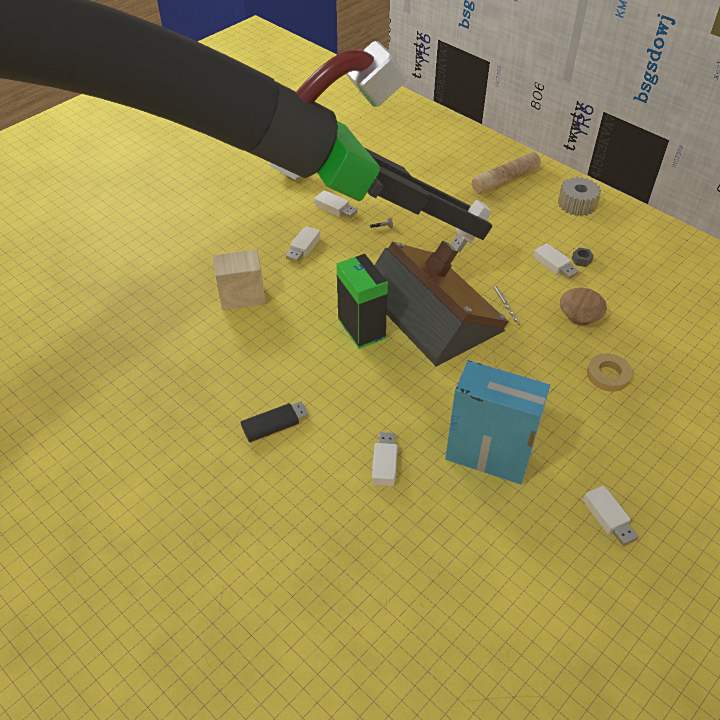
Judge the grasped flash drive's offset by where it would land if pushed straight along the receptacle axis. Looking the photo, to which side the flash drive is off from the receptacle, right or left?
Right
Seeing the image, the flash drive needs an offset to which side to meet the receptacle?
The left
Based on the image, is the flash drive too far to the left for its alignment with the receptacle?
No
